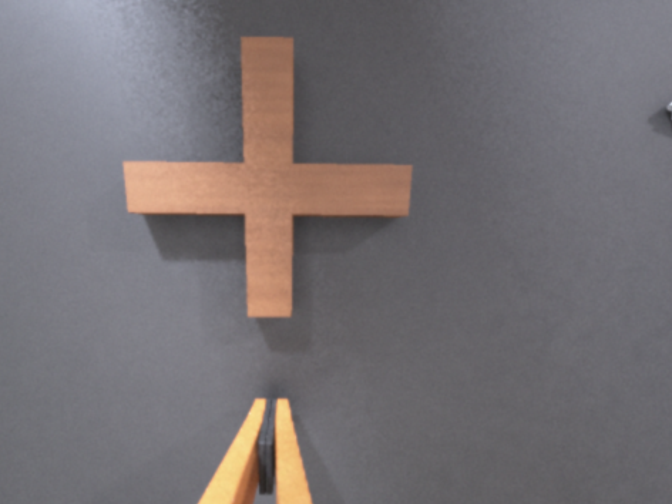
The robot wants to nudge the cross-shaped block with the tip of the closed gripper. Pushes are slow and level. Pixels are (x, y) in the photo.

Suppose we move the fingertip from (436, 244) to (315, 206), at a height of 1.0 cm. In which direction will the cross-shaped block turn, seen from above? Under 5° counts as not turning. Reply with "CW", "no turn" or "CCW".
CCW
